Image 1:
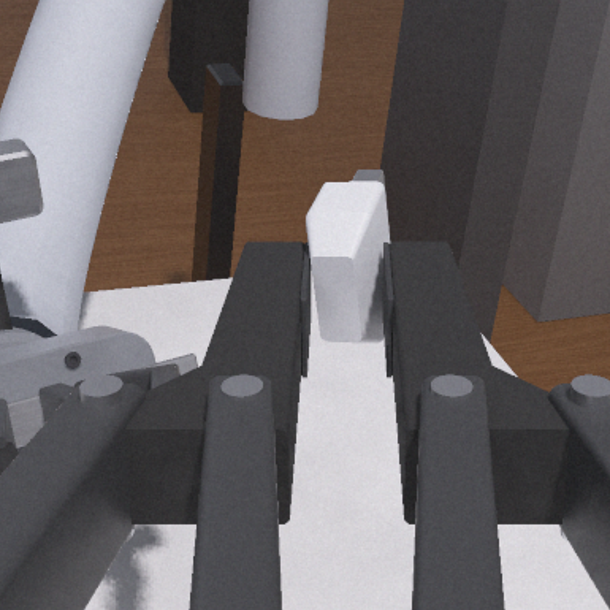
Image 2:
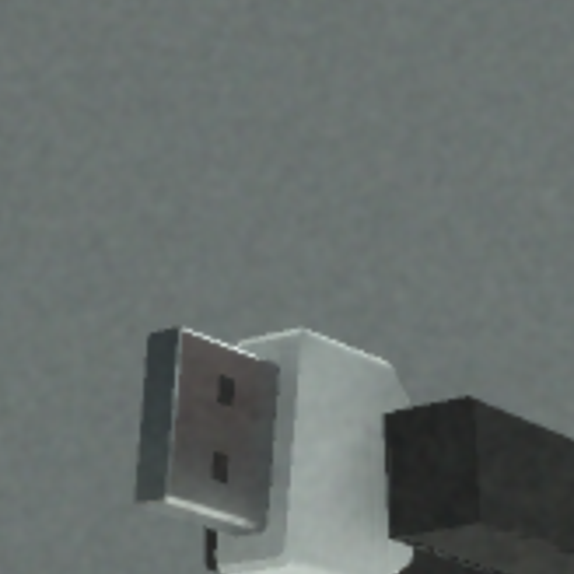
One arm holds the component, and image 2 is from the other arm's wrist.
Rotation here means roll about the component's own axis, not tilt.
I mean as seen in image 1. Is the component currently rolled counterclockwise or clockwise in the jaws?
Counterclockwise
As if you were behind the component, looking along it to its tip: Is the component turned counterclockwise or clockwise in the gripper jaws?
Counterclockwise
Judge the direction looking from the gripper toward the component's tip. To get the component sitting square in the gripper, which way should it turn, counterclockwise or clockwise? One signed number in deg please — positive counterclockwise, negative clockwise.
-6
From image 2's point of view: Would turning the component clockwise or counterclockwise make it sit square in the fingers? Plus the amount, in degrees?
Counterclockwise, 6 degrees
